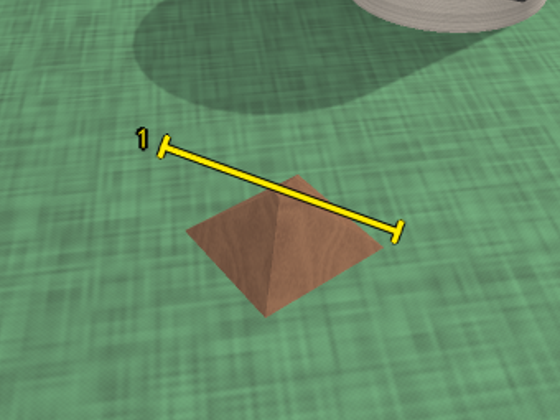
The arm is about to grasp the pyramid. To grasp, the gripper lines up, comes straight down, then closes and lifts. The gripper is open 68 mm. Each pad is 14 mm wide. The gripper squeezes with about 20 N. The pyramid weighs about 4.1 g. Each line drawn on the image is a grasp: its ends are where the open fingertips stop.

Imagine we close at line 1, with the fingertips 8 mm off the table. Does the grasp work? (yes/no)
no
